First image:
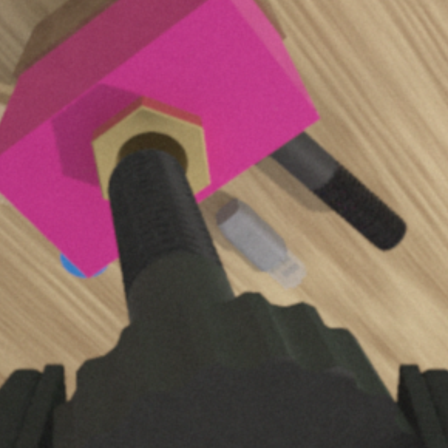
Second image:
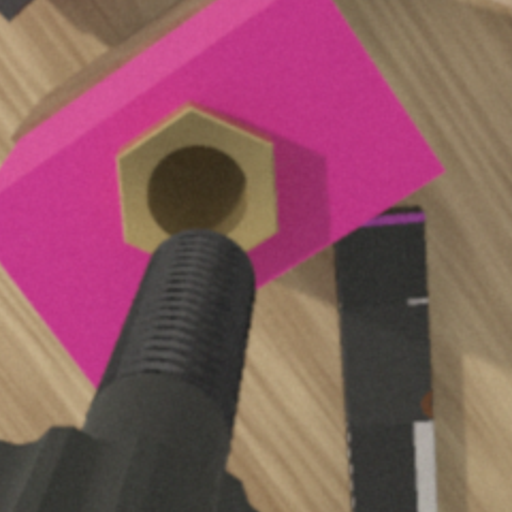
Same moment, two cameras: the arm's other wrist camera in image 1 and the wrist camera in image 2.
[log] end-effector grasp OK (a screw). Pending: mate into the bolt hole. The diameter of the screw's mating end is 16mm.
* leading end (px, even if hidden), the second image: (201, 278)
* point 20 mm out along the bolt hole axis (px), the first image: (151, 210)
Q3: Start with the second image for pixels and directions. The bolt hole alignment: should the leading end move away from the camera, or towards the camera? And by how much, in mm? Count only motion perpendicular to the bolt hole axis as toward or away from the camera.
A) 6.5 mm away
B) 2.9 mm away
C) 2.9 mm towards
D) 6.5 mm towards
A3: D
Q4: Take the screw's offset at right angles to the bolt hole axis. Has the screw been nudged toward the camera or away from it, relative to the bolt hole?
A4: Away from it
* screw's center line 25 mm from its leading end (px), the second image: (178, 361)
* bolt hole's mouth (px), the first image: (151, 164)
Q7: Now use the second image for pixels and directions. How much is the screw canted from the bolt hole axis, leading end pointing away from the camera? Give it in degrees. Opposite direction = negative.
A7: -4
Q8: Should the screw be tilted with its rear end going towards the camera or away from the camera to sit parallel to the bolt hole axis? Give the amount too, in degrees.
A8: 4° towards
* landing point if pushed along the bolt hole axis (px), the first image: (147, 138)
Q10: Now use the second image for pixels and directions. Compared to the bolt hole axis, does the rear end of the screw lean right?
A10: no
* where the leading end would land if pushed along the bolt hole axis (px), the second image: (200, 233)
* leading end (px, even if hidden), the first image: (147, 184)
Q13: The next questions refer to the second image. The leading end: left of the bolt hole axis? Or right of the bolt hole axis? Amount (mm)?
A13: 0.3 mm right
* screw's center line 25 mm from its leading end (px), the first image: (164, 245)
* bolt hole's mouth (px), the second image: (197, 195)
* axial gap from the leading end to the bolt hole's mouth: 21.1 mm
